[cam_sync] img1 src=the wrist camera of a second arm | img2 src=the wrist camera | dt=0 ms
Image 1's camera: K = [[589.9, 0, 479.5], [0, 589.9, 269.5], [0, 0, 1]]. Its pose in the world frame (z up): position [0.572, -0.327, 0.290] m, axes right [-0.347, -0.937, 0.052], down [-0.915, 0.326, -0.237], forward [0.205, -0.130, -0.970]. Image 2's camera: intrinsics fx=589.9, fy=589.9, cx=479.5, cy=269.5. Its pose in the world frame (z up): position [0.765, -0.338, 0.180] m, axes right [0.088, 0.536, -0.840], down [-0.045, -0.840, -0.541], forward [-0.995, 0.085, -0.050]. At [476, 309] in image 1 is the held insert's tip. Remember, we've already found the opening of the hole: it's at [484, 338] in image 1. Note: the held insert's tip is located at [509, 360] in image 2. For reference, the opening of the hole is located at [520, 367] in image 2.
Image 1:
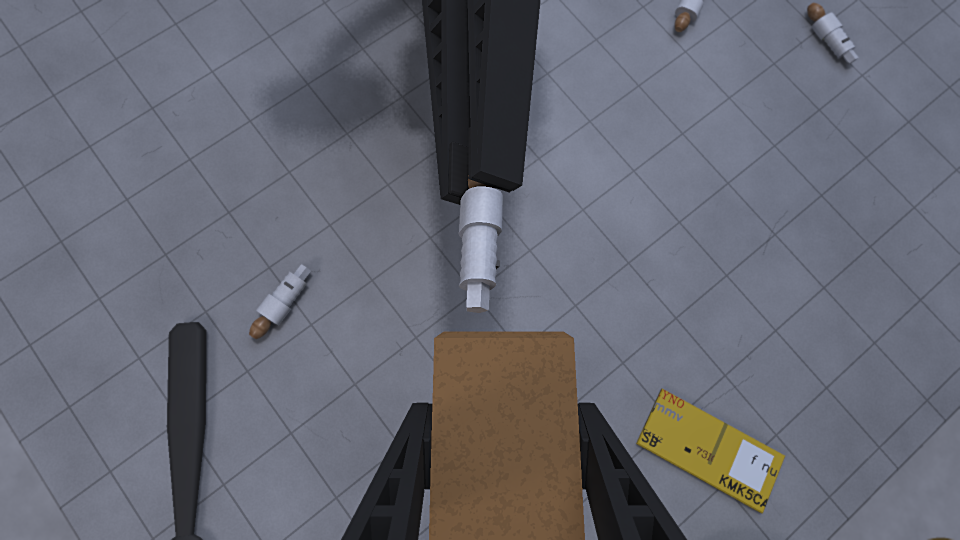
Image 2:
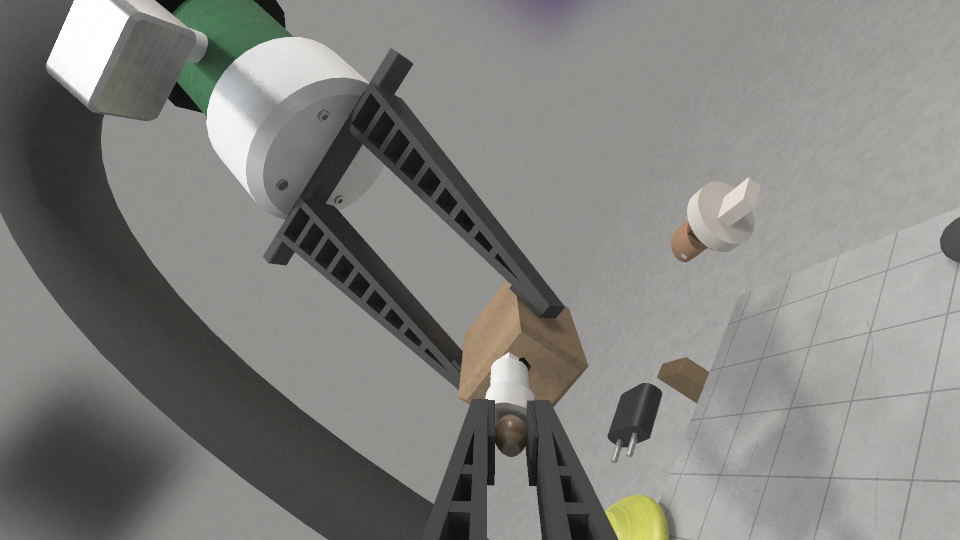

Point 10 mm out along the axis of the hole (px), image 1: [484, 299]
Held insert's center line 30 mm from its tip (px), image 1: [481, 198]
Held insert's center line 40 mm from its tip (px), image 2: [511, 446]
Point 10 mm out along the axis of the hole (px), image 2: [521, 383]
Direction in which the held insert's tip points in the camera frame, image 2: [0.04, -0.35, 0.94]
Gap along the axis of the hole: 0.0056 m
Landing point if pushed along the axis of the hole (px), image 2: [508, 352]
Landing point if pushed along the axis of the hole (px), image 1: [476, 332]
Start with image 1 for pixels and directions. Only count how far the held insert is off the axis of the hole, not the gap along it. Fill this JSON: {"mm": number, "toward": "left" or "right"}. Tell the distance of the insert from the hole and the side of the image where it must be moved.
{"mm": 1.9, "toward": "right"}
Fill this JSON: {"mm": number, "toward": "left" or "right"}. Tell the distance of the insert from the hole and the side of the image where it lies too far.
{"mm": 1.9, "toward": "left"}
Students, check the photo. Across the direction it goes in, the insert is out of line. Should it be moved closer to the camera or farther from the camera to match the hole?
Farther
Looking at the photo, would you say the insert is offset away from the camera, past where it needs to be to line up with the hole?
No
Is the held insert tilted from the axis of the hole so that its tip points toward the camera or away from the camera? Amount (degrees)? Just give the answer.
0°
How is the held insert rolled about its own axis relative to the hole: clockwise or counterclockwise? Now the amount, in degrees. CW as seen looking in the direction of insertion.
Counterclockwise, 19°
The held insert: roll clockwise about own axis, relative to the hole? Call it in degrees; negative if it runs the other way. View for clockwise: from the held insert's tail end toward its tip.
-19
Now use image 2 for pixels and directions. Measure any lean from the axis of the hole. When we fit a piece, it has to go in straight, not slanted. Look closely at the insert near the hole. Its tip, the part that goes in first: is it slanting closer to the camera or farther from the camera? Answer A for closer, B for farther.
A
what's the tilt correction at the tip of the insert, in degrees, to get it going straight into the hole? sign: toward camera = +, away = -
-2°
